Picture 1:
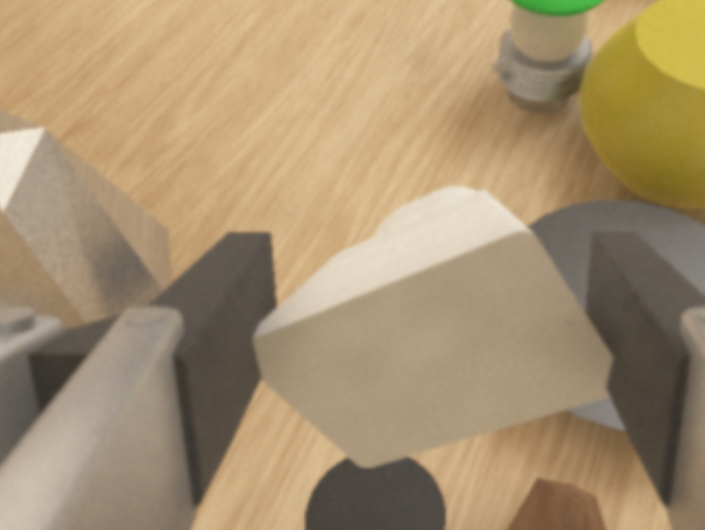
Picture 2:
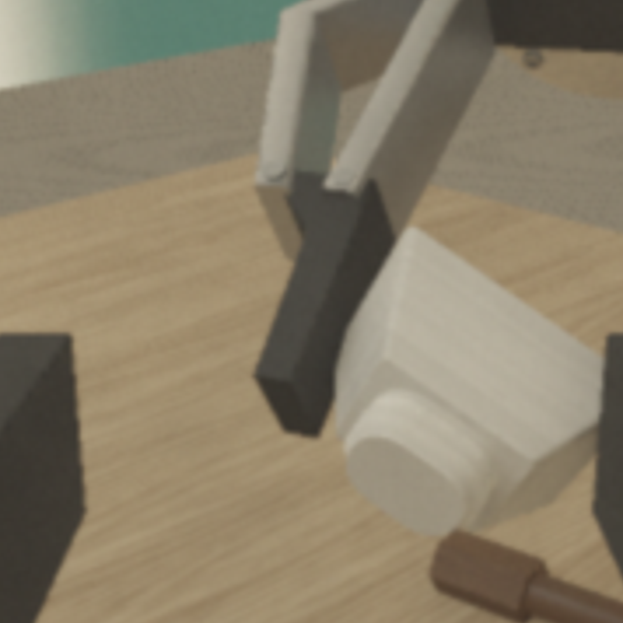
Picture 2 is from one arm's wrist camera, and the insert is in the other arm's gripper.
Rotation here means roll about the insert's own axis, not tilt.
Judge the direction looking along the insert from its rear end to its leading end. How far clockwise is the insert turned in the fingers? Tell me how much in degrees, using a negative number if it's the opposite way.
-31
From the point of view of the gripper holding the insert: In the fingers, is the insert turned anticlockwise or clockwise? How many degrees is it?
Anticlockwise, 31°
